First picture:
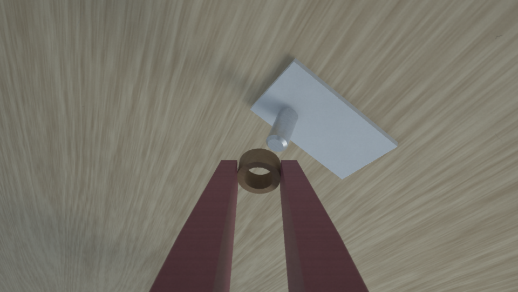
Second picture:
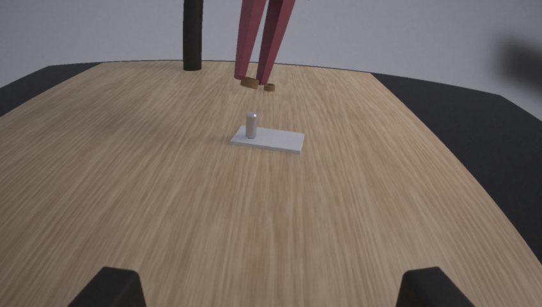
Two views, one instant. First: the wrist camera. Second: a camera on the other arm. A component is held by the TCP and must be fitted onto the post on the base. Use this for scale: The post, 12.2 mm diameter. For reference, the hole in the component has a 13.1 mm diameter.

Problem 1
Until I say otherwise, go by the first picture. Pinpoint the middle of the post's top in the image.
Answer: [275, 145]

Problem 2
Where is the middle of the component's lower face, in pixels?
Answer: [259, 164]

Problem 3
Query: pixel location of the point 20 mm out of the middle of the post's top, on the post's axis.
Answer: [264, 171]

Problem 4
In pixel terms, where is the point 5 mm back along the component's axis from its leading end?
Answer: [259, 171]

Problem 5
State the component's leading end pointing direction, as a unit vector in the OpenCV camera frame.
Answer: [0.06, -0.62, 0.78]

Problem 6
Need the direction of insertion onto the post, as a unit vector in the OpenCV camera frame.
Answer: [0.31, -0.65, 0.69]

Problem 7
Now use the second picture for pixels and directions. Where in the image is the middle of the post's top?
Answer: [251, 113]

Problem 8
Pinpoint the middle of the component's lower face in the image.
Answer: [248, 86]

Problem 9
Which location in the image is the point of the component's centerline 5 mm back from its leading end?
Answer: [249, 82]

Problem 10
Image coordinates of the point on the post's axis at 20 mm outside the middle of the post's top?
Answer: [252, 95]

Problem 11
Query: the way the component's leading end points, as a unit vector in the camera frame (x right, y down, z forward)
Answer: [-0.26, 0.92, 0.30]

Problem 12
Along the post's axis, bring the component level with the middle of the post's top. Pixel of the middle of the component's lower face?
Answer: [247, 109]

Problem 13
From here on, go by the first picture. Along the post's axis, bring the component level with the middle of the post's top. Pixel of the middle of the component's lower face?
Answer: [275, 128]

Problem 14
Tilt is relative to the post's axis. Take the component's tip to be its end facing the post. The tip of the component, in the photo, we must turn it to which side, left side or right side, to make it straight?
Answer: right

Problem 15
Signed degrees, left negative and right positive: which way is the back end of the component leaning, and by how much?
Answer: +13°

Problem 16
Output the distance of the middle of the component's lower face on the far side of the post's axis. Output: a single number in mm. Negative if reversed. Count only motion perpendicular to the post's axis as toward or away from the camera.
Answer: -11

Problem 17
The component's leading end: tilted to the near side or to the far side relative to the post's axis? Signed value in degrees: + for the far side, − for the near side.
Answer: 9

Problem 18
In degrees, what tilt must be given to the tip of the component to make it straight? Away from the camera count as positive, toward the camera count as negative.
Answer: -9°
